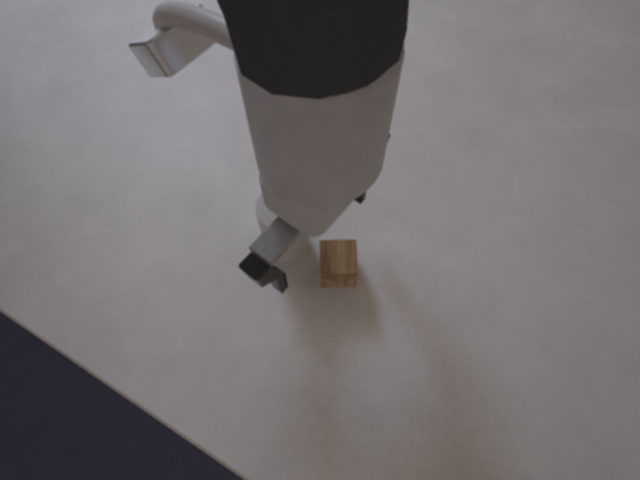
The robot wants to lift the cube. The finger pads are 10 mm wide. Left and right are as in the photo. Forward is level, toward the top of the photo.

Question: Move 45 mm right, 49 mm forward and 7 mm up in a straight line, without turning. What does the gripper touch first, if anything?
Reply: Nothing
